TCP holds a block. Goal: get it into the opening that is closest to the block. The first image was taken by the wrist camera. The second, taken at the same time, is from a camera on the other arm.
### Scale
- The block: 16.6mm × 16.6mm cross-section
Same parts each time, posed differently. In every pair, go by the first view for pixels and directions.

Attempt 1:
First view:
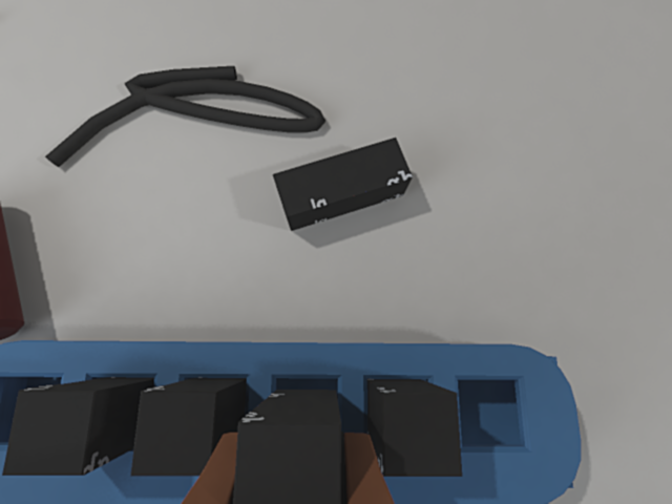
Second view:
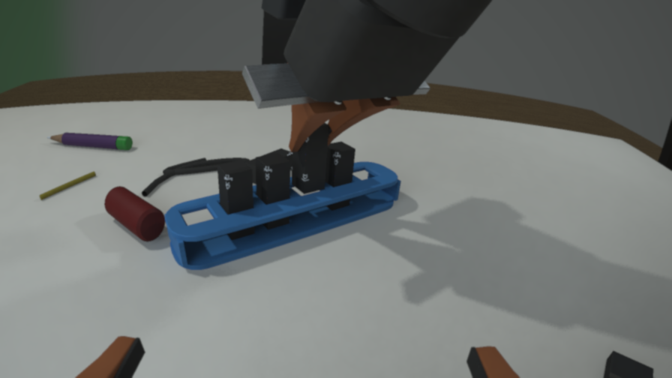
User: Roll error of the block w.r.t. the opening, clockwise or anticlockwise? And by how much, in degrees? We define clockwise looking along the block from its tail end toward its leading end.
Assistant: 0.0 deg
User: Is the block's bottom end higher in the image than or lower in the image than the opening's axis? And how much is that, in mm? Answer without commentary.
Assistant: lower, 2 mm
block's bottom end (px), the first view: (305, 421)
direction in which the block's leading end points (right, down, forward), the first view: [-0.02, 0.24, 0.97]

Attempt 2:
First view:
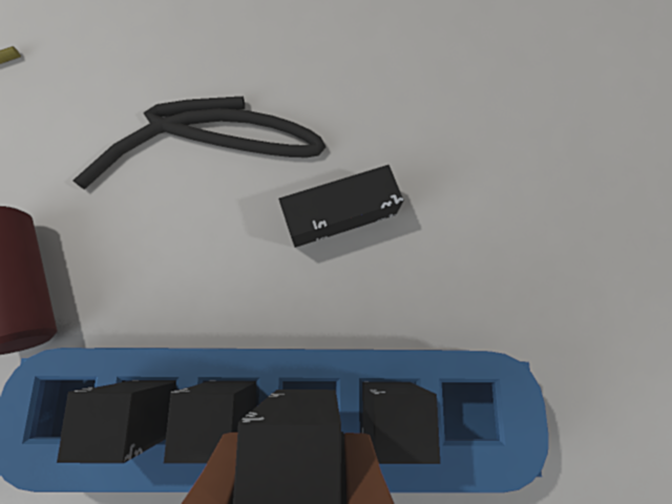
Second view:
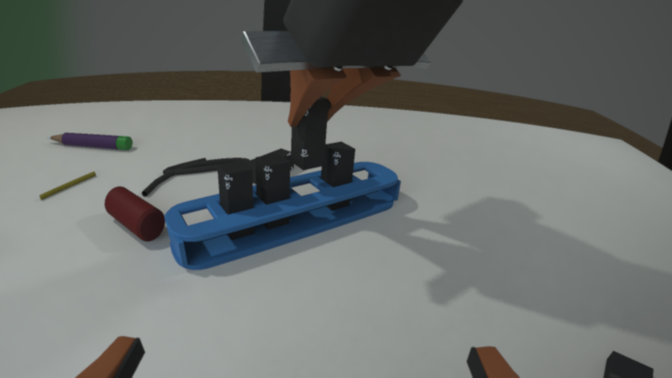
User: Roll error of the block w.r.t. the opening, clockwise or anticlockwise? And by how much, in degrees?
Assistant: 0.0 deg
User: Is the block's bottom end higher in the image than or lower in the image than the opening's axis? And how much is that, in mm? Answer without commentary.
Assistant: 0 mm
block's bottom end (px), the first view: (305, 421)
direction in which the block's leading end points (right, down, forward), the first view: [-0.02, 0.24, 0.97]

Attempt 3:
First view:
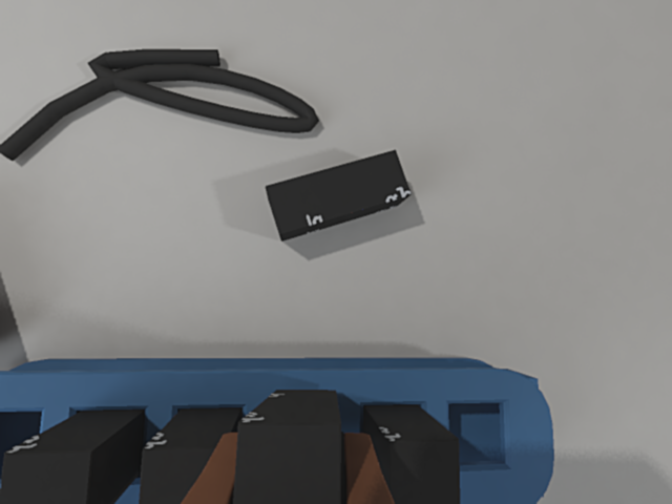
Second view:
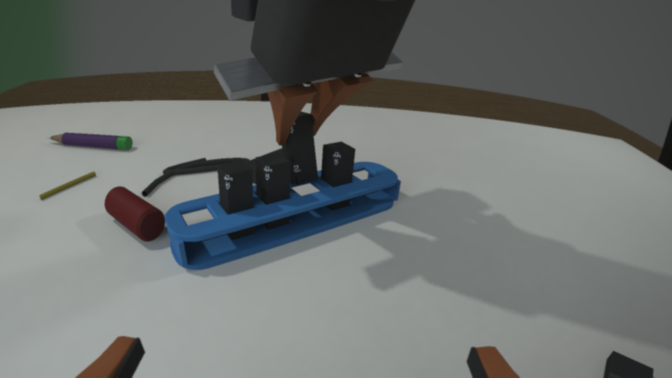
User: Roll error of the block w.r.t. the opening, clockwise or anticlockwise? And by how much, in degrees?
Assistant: 0.0 deg
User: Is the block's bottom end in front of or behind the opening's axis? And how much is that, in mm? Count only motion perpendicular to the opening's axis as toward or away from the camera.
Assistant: in front, 6 mm
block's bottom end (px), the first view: (305, 421)
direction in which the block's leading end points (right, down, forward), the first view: [-0.02, 0.24, 0.97]

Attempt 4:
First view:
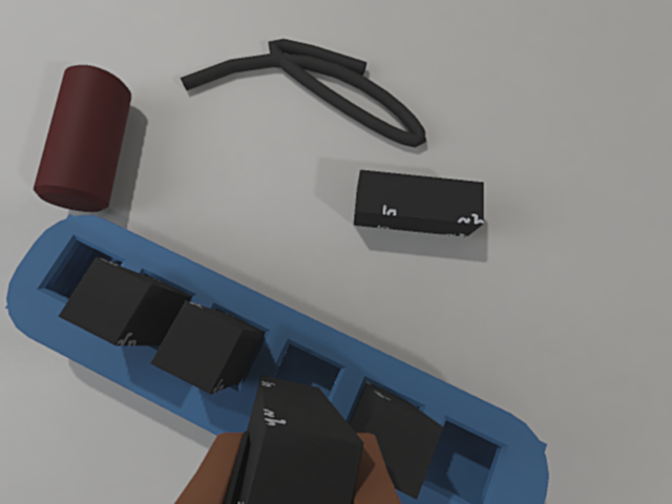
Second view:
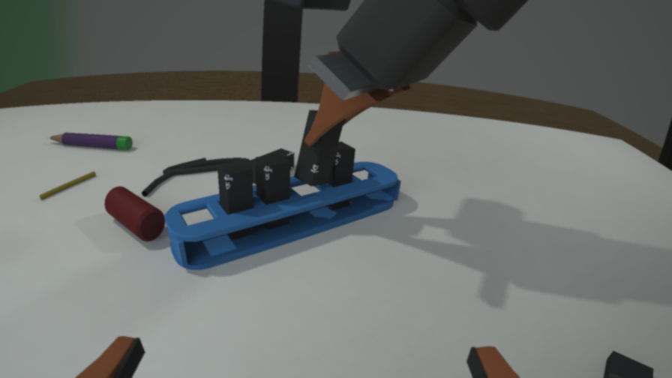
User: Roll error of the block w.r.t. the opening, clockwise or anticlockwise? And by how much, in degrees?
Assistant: anticlockwise, 12.0 deg
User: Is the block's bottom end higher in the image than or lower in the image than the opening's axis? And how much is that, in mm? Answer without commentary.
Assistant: lower, 7 mm
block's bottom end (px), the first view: (282, 411)
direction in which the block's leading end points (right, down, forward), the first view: [-0.21, 0.15, 0.97]

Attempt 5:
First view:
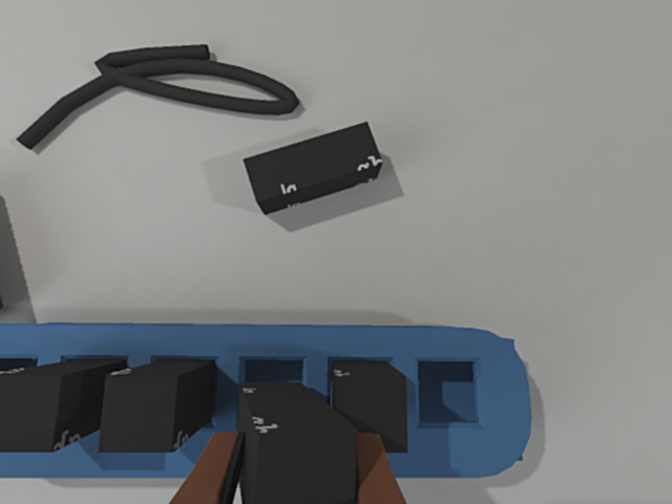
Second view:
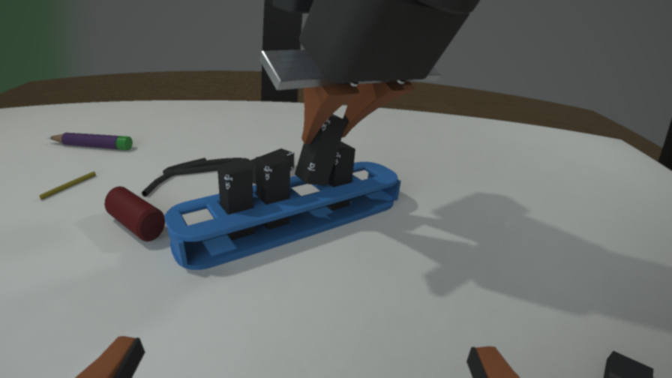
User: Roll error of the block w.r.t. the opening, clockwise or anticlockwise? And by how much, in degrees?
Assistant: clockwise, 2.4 deg
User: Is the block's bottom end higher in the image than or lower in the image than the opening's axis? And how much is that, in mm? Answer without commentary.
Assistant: lower, 4 mm
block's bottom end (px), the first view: (268, 413)
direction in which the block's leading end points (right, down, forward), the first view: [-0.30, 0.15, 0.94]
